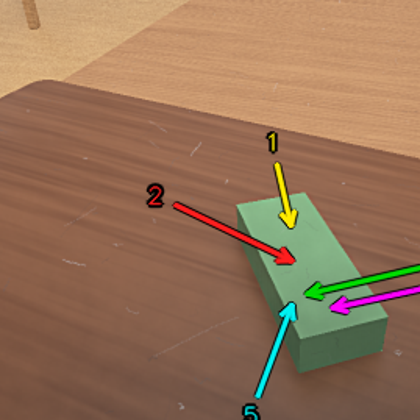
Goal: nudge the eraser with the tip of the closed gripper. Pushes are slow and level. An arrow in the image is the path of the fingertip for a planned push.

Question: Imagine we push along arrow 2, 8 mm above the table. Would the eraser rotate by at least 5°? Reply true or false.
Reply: true
